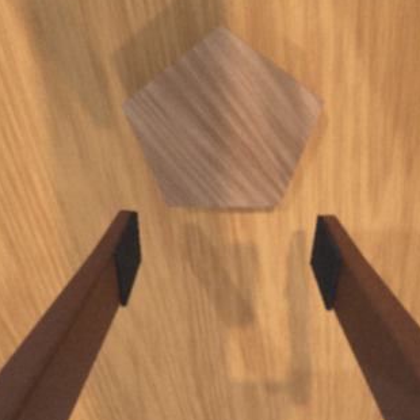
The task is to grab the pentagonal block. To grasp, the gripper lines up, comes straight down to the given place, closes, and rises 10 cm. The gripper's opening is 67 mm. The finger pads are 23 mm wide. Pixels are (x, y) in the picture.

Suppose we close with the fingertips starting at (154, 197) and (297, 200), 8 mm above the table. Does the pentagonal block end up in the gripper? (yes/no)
yes
